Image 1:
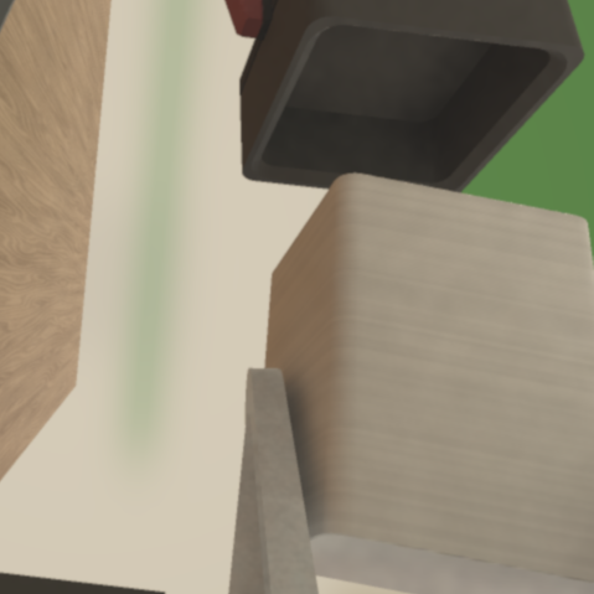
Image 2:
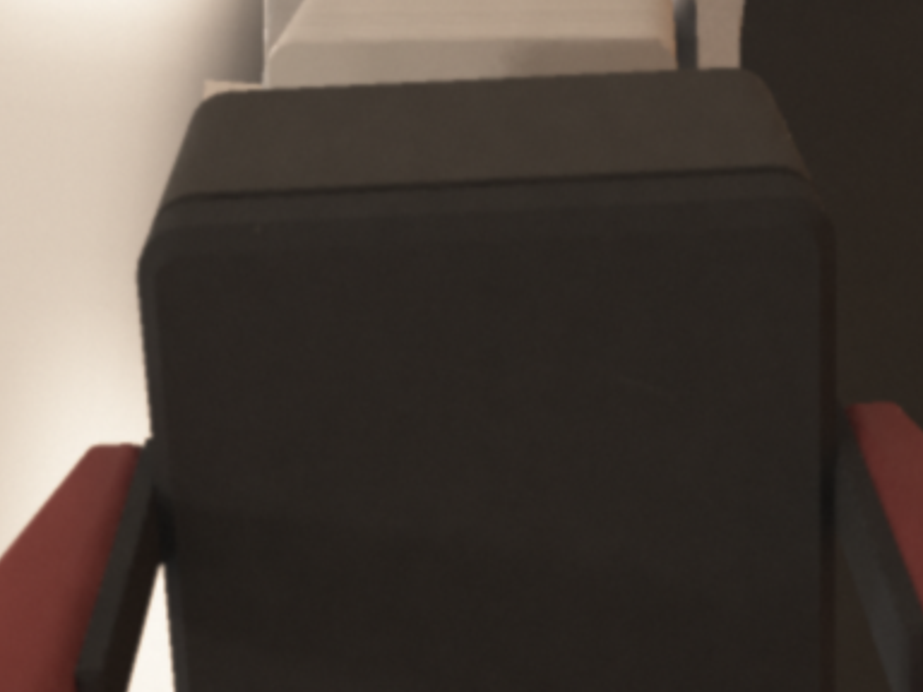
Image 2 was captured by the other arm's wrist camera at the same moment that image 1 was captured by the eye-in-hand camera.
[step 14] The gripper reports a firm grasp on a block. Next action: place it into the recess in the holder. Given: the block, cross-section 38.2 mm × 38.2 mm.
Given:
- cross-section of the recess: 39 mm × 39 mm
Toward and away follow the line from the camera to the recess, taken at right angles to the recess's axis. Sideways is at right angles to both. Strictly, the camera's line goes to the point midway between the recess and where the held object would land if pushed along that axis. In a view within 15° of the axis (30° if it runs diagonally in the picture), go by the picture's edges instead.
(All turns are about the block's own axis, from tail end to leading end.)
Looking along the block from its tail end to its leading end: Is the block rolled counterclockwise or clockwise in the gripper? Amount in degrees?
Clockwise, 10.4°

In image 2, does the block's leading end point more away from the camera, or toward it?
Toward

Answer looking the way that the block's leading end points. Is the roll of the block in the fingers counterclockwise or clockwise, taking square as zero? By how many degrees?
Clockwise, 10.4°

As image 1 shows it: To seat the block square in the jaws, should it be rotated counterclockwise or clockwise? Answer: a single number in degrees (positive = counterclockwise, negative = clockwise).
10.4
